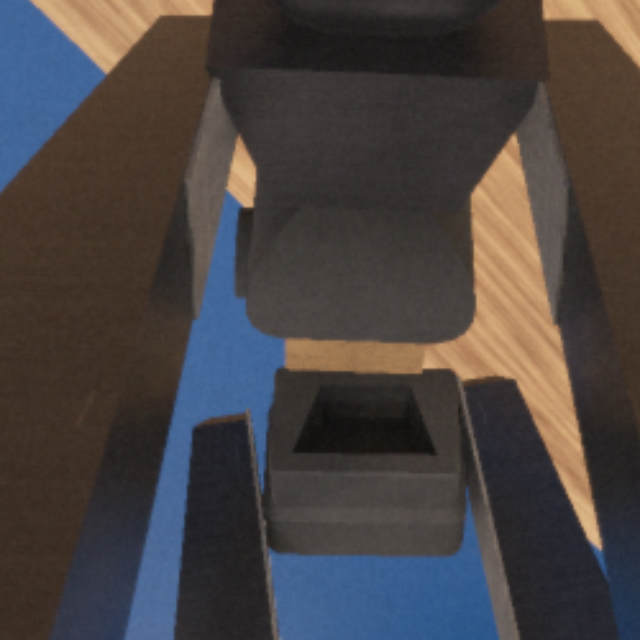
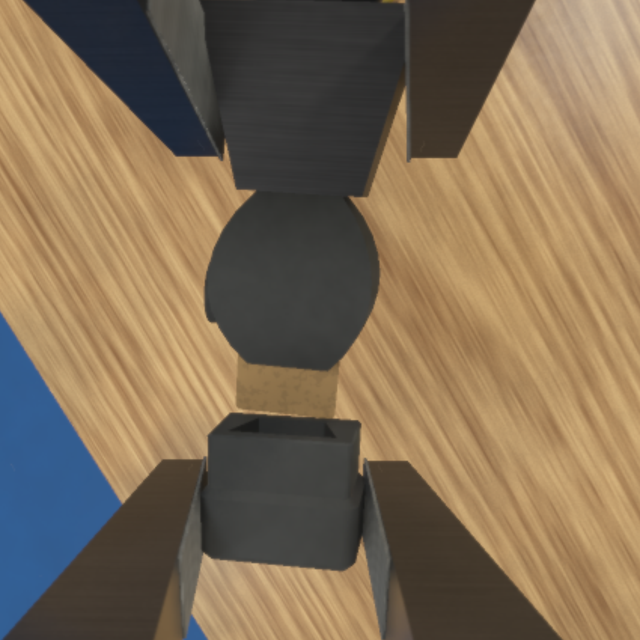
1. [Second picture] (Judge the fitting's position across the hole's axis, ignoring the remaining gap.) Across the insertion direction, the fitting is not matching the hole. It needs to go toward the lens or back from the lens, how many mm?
Toward the lens, 12.1 mm.

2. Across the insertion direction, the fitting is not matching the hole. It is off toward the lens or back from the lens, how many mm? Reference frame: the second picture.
Back from the lens, 12.1 mm.

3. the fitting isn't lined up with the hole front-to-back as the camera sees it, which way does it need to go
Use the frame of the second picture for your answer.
forward, toward the camera

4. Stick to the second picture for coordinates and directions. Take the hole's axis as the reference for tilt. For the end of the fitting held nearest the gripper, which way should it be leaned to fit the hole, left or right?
left
